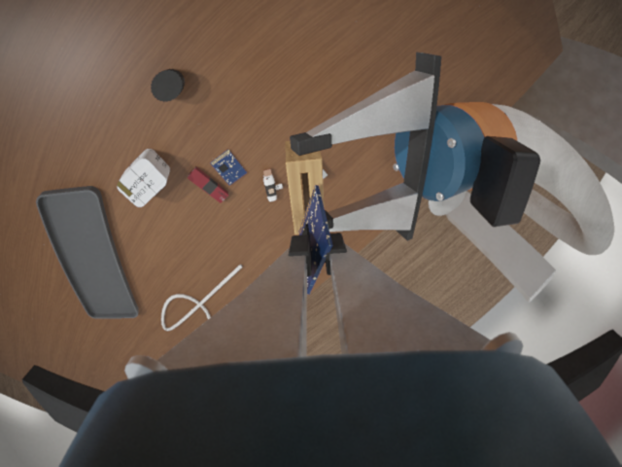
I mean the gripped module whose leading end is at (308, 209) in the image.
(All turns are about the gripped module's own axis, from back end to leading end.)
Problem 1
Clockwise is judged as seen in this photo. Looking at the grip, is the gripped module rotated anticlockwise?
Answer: No
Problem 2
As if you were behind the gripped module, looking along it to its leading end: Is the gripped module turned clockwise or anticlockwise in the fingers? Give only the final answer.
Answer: Clockwise
